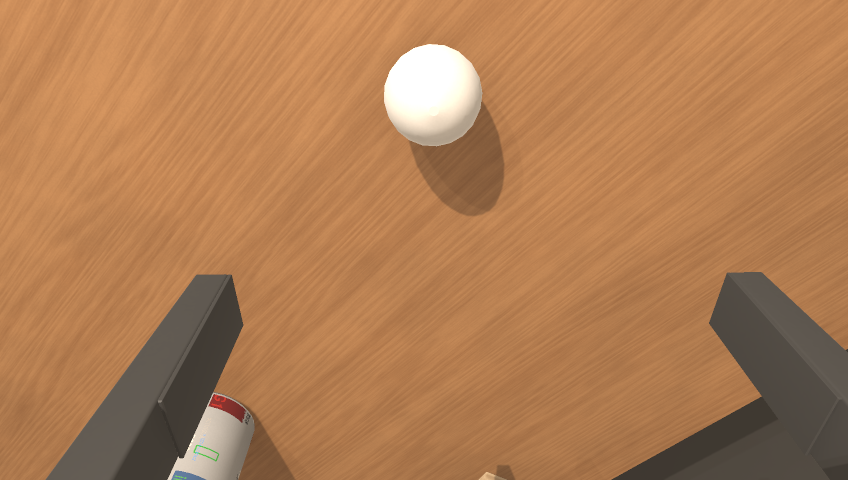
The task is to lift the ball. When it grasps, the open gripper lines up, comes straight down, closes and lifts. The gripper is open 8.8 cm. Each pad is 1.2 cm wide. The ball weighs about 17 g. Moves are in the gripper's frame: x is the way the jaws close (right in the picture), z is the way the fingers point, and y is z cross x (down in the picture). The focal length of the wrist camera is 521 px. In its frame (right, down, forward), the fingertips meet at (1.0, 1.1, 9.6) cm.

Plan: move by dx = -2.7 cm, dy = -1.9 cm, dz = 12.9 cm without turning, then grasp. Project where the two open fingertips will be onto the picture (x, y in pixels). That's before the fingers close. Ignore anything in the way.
(261, 50) and (494, 50)

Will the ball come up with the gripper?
No.

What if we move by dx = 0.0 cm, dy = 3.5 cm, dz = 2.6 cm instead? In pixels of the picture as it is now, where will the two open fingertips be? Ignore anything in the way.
(293, 348) and (631, 347)

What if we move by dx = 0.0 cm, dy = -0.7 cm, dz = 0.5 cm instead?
(238, 254) and (716, 252)

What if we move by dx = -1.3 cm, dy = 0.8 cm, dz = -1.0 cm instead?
(154, 371) and (659, 369)

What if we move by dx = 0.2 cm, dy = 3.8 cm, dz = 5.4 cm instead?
(319, 293) and (603, 292)

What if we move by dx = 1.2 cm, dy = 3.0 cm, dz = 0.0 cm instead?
(319, 412) and (732, 410)
